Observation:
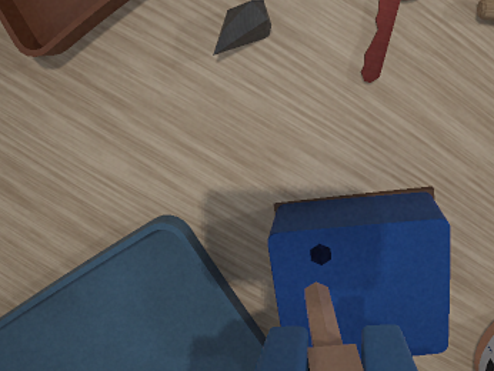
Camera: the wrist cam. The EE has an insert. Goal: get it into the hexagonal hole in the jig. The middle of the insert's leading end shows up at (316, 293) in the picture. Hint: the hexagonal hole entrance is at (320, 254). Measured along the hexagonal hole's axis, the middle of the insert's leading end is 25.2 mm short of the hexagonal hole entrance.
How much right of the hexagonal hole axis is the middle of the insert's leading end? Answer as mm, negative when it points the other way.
-0.7

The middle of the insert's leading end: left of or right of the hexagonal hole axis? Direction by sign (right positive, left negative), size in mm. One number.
-0.7

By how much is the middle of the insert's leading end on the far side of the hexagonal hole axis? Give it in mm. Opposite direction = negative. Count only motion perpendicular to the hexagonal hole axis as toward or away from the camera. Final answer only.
1.5

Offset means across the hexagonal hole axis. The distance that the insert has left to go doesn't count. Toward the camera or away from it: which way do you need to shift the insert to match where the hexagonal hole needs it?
Toward

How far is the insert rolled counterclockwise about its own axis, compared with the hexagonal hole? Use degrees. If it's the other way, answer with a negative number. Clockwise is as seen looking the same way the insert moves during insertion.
-4.2

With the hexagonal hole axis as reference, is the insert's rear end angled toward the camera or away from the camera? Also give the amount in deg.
1.5 degrees toward
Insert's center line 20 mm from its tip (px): (323, 329)
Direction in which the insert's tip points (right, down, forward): [-0.11, -0.35, 0.93]
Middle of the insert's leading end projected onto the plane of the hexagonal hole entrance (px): (318, 258)
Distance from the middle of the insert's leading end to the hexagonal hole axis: 1.6 mm
